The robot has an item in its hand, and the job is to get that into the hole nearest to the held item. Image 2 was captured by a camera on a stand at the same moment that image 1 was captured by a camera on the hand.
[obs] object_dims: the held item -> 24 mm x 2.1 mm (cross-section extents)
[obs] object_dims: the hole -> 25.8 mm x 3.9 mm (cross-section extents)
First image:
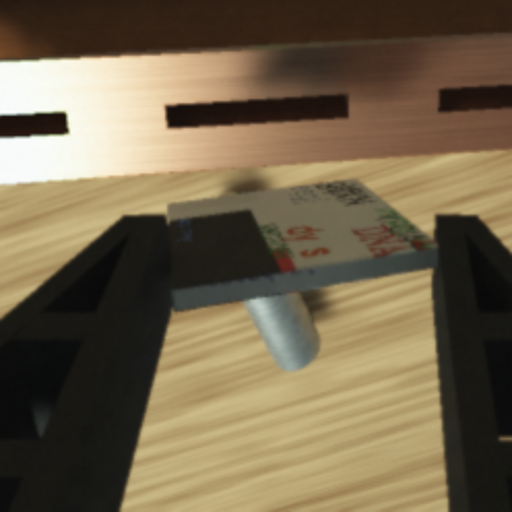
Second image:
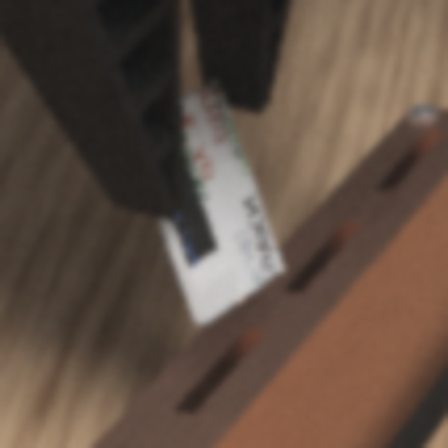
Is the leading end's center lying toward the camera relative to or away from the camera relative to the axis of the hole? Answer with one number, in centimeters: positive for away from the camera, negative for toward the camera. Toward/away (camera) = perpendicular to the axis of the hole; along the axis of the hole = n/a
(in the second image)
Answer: -0.21
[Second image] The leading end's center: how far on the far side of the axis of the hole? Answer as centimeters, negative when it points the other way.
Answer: -0.21
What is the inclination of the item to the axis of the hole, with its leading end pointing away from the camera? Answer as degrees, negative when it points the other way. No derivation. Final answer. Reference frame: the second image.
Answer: -18
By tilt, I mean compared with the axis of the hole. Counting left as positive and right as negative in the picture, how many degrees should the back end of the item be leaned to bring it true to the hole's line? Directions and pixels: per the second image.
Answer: -11°
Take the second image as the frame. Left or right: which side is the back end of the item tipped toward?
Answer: Left
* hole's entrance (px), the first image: (258, 111)
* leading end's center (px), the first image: (264, 198)
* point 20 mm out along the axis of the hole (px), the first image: (255, 187)
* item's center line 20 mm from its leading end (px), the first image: (290, 240)
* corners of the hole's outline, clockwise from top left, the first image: (164, 104), (348, 93), (349, 118), (166, 129)
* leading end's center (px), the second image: (241, 296)
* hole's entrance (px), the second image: (221, 370)
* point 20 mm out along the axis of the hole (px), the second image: (205, 262)
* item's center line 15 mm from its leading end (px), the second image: (210, 207)
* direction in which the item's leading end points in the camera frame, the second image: [0.34, 0.90, 0.26]
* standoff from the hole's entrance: 1.41 cm
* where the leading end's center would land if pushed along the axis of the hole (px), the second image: (252, 372)
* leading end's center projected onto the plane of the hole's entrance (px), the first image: (265, 144)
